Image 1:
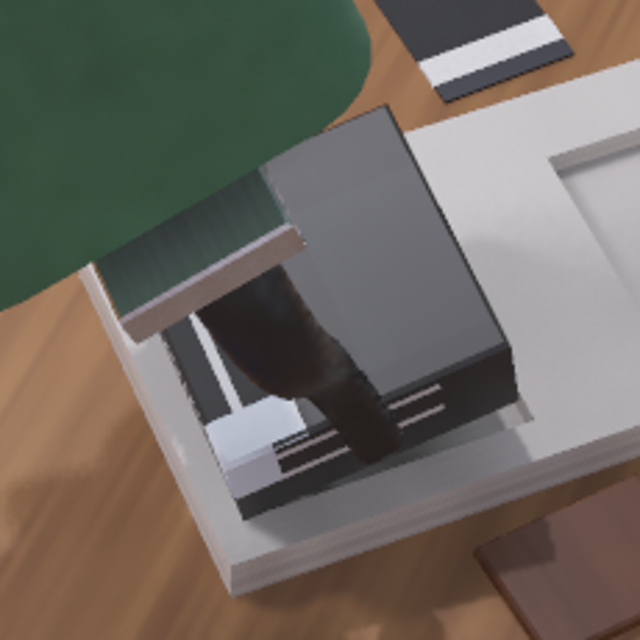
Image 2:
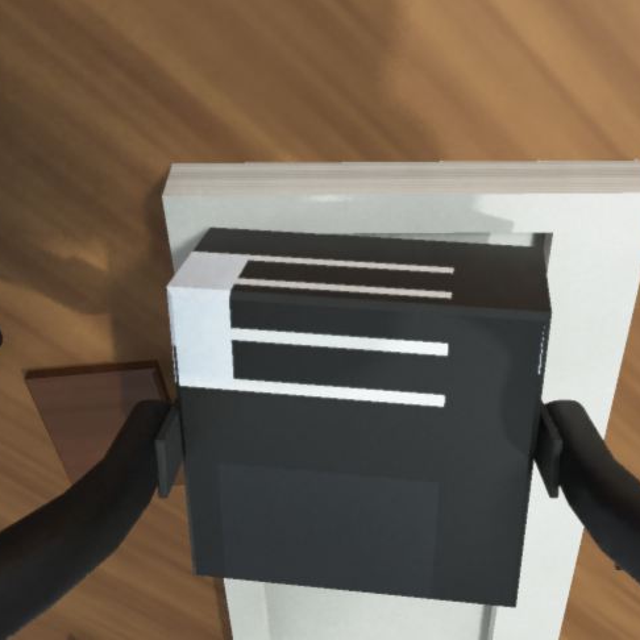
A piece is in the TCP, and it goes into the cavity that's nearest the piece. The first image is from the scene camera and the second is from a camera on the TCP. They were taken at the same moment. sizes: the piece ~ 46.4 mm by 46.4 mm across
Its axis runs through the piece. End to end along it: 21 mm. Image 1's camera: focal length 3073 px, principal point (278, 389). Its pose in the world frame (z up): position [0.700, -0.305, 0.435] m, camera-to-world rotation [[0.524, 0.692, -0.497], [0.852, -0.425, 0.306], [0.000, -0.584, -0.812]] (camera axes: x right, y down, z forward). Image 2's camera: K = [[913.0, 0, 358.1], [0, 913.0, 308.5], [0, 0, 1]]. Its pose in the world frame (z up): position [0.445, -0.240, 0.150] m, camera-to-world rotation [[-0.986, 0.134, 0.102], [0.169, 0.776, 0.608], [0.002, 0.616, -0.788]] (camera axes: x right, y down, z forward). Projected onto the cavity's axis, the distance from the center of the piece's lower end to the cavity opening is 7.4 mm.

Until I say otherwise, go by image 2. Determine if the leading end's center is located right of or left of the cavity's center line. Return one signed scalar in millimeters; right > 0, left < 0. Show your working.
Leading end at (370, 377), cavity at (383, 359)
Gap along the axis ≈ 7.4 mm
Pushed straight in, it lands at (370, 346)
Its miss has a component of 12.9 px left
Scale that way ≈ 6.32 px/mm
Offset = 12.9 / 6.32 = 2.0 mm
Final answer: -2.0

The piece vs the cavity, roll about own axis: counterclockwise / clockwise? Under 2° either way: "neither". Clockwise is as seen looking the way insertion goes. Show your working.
Across its leading end, its midline runs from (225, 366) to (521, 389)
Matched to the cavity, that would run from (226, 367) to (521, 388)
So it's rolled about 0°
Final answer: neither

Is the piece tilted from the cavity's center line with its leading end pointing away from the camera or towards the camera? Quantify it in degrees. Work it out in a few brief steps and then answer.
Leading end at (370, 377)
20 mm back along its center line: (353, 455)
If it were straight, that would be at (372, 478)
The difference has a component of 20.3 px towards the camera
At about 5.14 px/mm, that's 20.3 / 5.14 = 3.9 mm
Its back end leans asin(3.9 / 20) = 11° that way, so its leading end points away from the camera
Final answer: Away, 11°

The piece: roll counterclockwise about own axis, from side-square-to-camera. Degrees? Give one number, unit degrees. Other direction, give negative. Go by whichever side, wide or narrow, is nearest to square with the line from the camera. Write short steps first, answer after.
Across its leading end, its midline runs from (225, 366) to (521, 389)
Square to the camera, that would run from (226, 345) to (516, 410)
So it's rolled about 10° counterclockwise
Final answer: 10

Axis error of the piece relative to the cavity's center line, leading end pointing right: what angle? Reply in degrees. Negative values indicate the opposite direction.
7

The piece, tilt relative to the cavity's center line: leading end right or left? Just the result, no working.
Right

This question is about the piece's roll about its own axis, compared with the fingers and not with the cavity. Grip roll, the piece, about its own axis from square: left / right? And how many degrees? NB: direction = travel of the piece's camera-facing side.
Right, 1°

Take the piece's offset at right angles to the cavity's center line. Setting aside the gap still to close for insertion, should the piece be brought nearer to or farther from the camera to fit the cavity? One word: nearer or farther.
farther

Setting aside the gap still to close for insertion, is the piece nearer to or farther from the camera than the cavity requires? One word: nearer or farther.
nearer
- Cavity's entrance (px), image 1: (334, 352)
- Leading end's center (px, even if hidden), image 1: (324, 340)
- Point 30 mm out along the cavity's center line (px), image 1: (337, 235)
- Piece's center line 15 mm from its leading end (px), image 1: (312, 298)
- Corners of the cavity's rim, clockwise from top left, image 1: (141, 287), (412, 200), (534, 420), (251, 516)
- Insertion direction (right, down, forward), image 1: [0.00, 0.58, 0.81]
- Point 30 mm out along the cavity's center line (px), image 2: (389, 508)
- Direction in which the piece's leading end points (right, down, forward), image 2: [0.13, -0.45, 0.89]
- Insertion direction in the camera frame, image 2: [0.00, -0.62, 0.79]
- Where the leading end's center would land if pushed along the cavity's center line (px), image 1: (323, 368)

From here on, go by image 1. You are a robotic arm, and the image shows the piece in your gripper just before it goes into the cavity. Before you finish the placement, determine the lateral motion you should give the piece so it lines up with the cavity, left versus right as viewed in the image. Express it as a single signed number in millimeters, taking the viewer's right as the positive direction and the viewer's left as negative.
+1.8 mm

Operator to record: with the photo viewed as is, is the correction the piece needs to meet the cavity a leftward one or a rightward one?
Rightward

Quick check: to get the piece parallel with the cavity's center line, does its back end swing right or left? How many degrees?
Right, 7°

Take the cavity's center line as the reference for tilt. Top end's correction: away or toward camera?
away

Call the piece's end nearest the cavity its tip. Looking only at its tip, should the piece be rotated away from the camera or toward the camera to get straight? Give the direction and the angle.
Toward the camera, 11°
